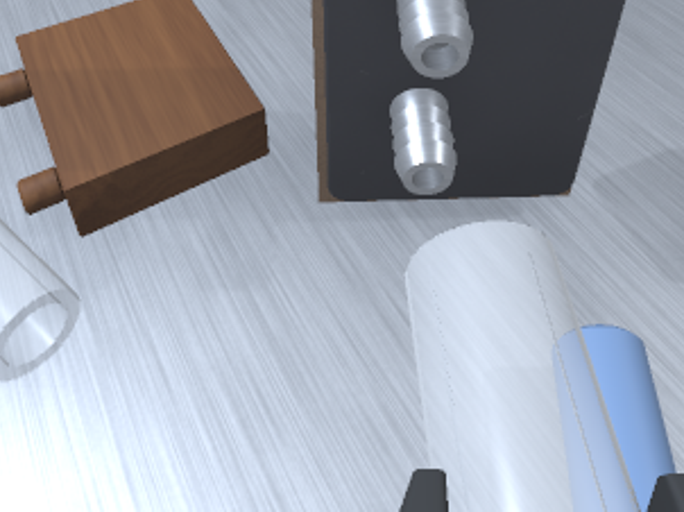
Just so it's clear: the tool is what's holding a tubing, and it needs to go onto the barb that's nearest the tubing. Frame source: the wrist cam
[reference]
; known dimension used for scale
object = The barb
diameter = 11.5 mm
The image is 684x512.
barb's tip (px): (440, 56)
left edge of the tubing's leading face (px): (405, 279)
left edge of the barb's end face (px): (411, 61)
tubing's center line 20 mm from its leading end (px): (525, 467)
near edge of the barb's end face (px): (436, 34)
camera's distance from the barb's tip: 10.8 cm
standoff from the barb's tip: 33.9 mm
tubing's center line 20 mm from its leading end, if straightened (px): (516, 466)
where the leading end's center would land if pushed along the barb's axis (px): (443, 64)
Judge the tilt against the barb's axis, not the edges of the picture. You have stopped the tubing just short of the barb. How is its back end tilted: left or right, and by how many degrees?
Right, 3°
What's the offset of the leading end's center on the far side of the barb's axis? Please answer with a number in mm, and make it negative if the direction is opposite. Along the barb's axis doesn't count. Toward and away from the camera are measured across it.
1.6
